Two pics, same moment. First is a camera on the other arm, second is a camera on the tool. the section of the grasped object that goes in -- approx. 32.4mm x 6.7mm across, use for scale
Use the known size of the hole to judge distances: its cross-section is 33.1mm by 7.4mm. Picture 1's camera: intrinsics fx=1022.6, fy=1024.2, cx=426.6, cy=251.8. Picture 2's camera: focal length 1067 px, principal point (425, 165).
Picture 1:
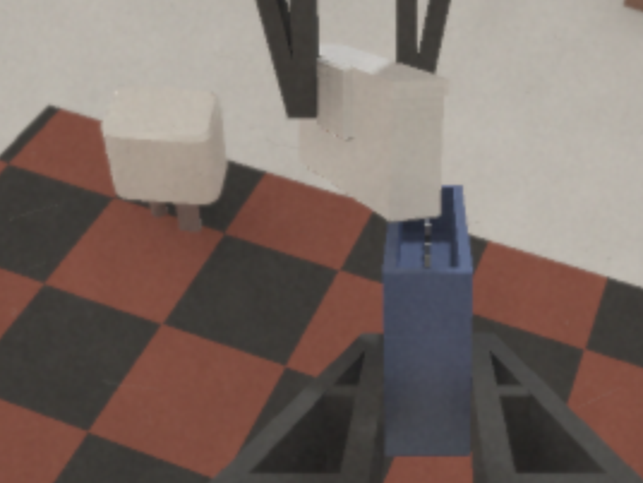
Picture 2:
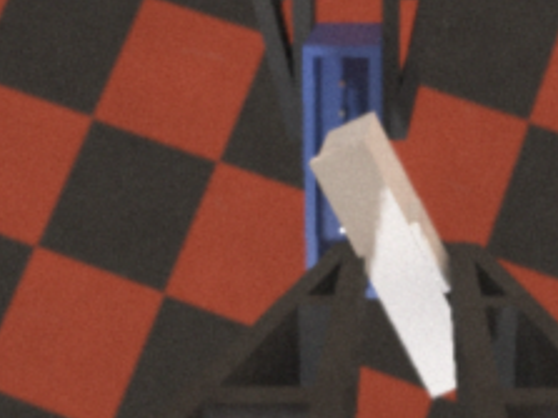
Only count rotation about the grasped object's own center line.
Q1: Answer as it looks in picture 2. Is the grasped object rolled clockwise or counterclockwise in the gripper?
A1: counterclockwise
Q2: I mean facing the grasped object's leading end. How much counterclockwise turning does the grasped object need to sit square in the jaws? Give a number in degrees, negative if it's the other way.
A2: 26
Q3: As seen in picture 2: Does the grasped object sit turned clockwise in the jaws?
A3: no
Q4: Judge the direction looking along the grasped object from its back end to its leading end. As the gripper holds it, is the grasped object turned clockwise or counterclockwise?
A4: counterclockwise
